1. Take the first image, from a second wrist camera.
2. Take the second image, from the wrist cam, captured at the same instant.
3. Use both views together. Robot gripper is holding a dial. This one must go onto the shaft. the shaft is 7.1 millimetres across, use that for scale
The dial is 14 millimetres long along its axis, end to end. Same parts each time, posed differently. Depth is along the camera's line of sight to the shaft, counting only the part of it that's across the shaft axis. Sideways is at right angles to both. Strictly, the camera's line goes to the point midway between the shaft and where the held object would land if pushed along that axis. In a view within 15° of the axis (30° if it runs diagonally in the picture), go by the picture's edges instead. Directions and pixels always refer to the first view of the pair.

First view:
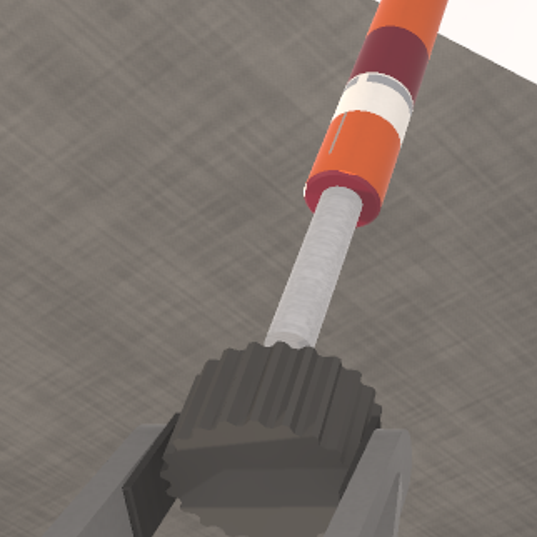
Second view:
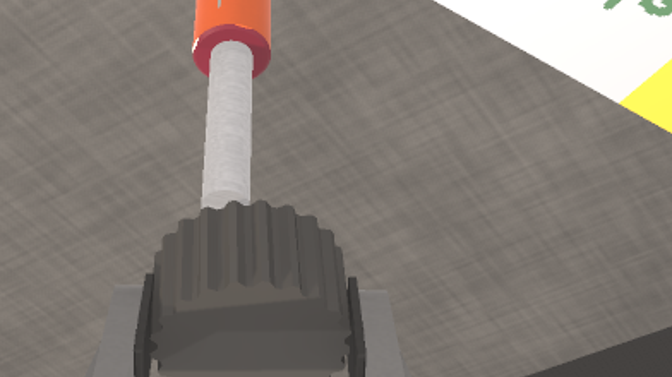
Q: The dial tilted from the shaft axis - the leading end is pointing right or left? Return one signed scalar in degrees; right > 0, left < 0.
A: -1

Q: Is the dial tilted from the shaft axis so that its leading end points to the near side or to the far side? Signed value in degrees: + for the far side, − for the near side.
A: 3

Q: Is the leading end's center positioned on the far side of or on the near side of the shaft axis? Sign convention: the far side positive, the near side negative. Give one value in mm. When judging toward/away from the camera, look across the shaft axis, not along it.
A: -2

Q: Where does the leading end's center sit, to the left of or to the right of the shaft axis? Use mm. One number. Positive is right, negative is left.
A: 3
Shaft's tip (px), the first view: (288, 347)

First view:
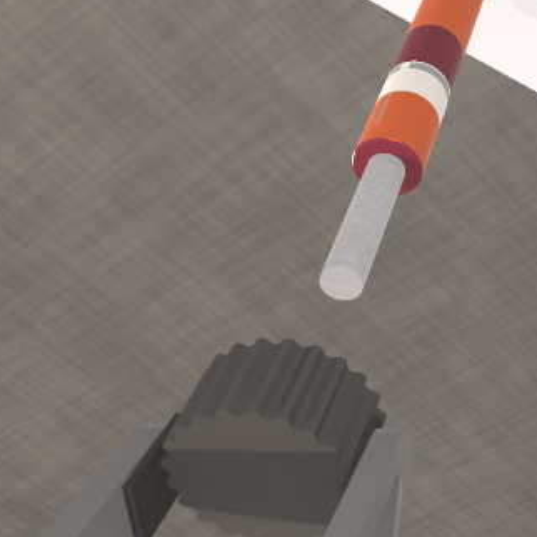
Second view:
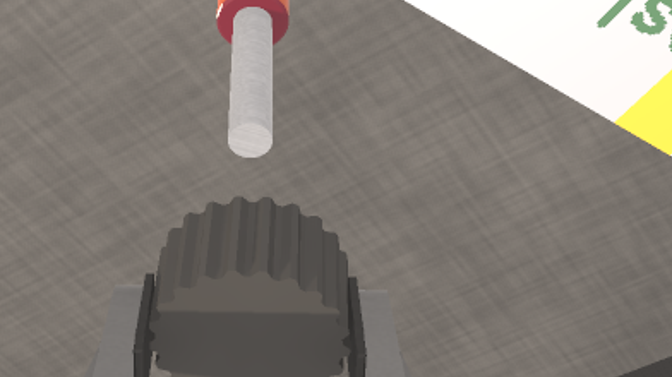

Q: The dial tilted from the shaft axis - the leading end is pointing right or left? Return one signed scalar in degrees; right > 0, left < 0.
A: 3

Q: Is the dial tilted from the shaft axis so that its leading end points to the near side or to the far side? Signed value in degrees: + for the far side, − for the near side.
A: 1

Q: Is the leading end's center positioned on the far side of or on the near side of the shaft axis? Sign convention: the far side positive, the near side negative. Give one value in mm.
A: -1

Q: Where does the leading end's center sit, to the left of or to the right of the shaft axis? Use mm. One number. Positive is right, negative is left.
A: 0
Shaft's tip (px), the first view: (341, 283)

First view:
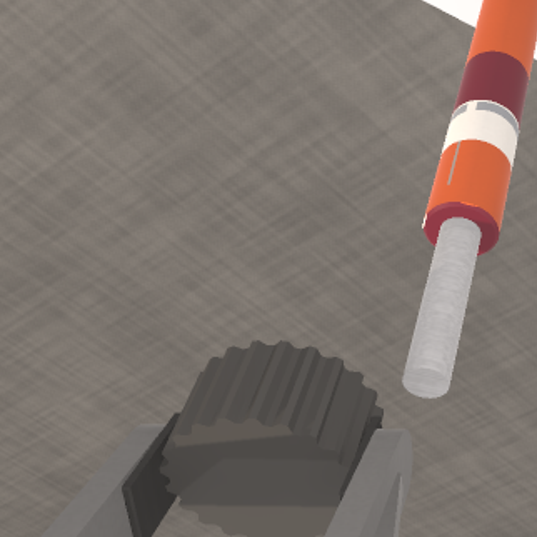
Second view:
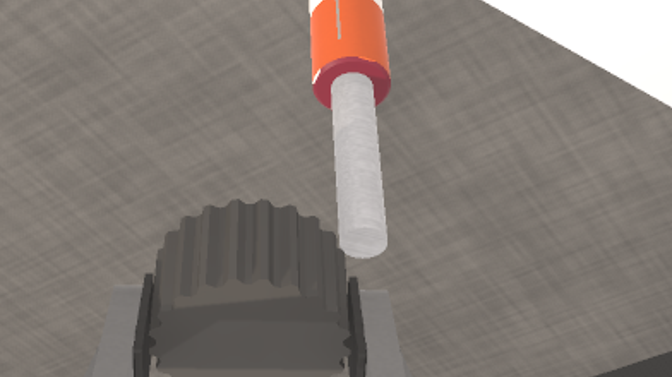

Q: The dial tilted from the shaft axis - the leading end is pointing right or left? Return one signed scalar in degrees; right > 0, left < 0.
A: 1

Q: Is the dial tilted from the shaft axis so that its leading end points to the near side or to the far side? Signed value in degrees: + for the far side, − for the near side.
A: 4

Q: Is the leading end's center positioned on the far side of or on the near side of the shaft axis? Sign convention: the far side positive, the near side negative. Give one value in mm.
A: 0

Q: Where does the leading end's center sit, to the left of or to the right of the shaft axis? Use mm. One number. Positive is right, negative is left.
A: -18
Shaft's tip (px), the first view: (425, 383)

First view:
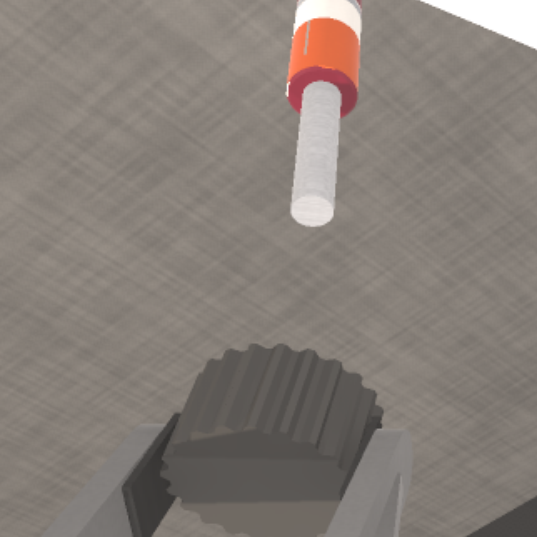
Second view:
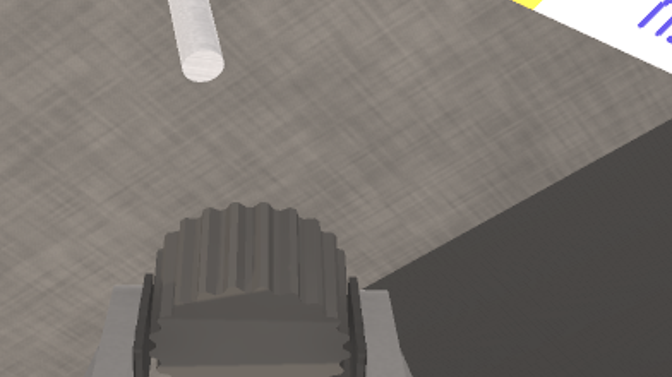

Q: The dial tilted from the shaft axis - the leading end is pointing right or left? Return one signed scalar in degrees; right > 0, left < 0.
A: 11

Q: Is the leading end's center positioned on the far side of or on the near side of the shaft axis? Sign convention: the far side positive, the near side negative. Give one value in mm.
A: -3

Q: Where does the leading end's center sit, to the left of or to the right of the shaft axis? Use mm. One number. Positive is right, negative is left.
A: -1
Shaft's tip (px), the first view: (312, 211)

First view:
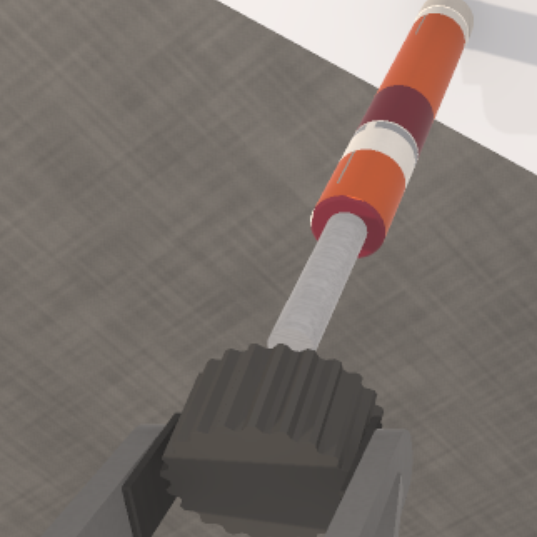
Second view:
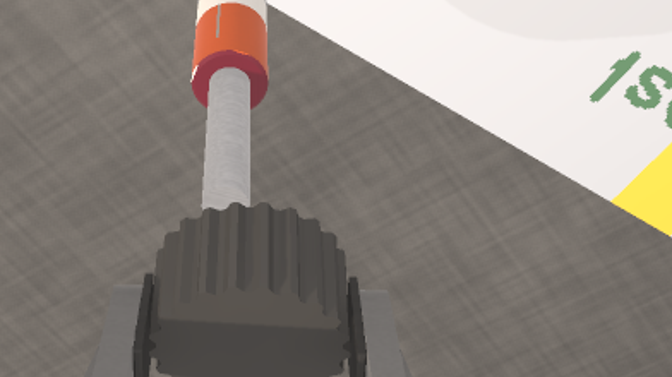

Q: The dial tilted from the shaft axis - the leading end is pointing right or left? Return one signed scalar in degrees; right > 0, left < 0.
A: -4

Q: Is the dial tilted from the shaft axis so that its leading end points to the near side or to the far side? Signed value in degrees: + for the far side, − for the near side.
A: -9

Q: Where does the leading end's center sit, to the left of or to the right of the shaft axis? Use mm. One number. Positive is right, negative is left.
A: 3
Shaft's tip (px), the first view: (291, 347)

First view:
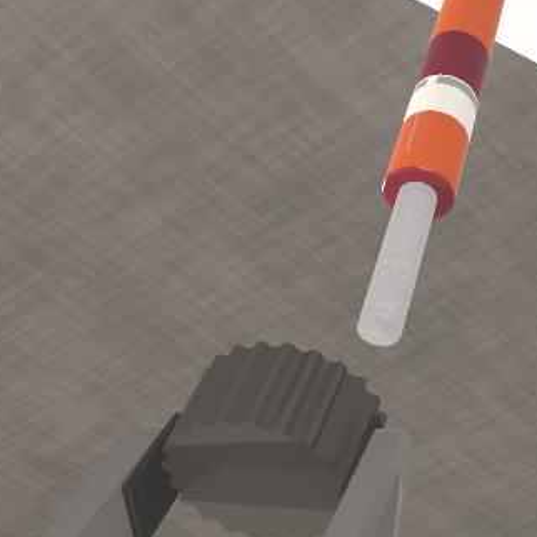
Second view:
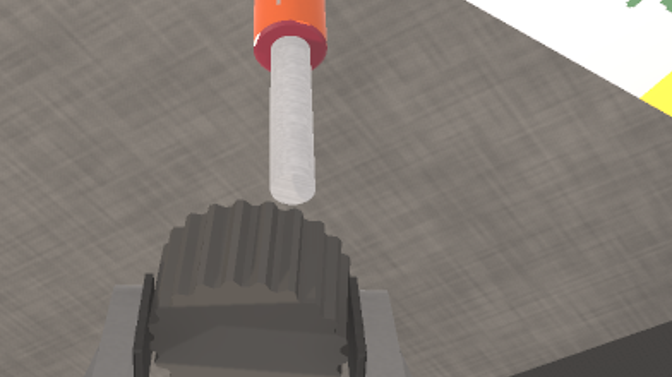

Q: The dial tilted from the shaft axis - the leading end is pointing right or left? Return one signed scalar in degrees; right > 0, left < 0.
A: 5

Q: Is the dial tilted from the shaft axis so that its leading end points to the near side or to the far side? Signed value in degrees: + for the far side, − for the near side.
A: 0

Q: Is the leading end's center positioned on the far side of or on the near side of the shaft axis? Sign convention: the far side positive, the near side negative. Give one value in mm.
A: -6

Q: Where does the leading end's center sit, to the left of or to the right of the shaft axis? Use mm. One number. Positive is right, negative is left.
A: -8
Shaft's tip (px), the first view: (379, 331)
